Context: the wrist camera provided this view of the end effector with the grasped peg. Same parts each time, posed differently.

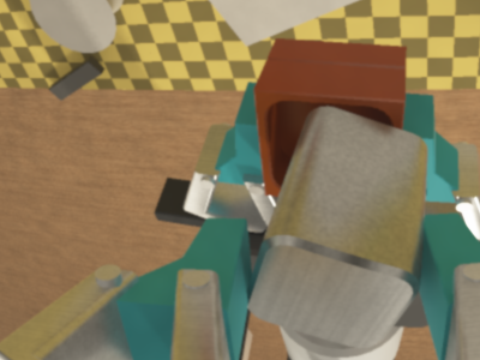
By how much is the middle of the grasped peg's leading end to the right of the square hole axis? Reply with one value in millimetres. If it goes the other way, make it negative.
6.8

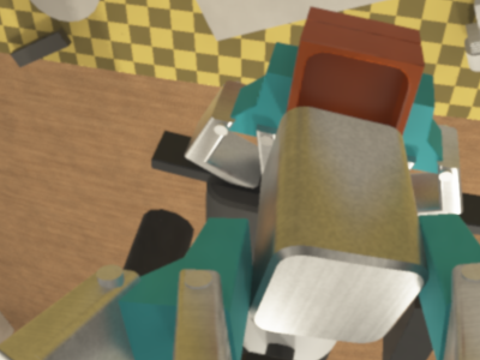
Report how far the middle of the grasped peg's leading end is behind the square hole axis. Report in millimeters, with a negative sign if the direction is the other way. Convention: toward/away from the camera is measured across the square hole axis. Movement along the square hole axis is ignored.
-1.3
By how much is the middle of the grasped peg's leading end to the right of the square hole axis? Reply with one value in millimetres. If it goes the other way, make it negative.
-3.3
